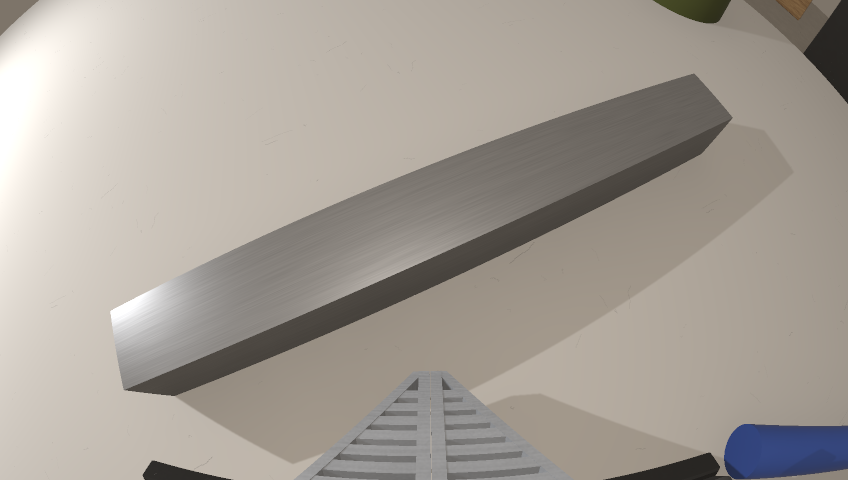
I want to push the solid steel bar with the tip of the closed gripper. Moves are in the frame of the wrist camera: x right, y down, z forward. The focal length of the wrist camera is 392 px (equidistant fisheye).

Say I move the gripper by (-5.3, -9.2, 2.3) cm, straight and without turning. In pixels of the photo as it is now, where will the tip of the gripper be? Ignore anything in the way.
(291, 116)

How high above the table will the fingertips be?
3.0 cm

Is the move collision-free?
No.
